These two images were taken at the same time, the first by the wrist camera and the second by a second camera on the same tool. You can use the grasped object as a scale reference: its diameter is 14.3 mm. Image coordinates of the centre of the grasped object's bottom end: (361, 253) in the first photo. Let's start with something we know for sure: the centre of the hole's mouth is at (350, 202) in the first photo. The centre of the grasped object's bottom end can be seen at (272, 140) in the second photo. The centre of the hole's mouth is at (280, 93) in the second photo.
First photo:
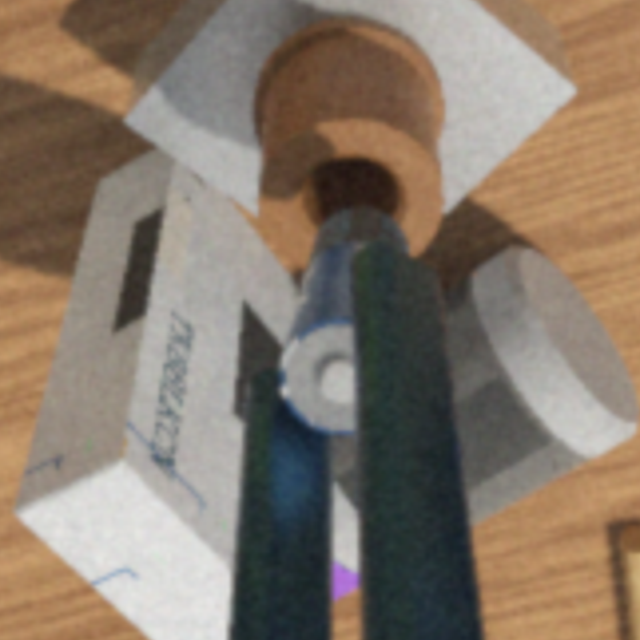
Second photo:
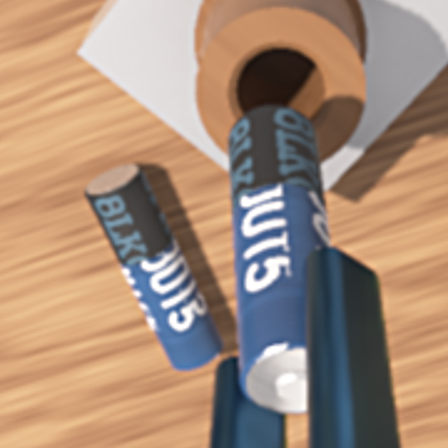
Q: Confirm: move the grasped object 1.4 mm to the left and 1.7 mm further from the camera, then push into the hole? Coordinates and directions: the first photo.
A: Not yet. Swing the grasped object's back end 3 degrees to the right and 17 degrees further from the camera, pivoting on its tip. Then make that move, and guide it straight in.
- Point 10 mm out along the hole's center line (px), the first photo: (351, 237)
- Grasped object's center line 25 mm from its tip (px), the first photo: (353, 307)
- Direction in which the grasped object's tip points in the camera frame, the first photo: [0.07, -0.36, 0.93]
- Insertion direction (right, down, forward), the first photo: [0.00, -0.63, 0.78]
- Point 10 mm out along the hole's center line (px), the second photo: (280, 114)
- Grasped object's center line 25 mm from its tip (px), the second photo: (282, 249)
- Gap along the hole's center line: 17.0 mm
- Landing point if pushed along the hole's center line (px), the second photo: (273, 103)
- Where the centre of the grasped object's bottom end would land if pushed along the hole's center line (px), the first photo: (359, 193)
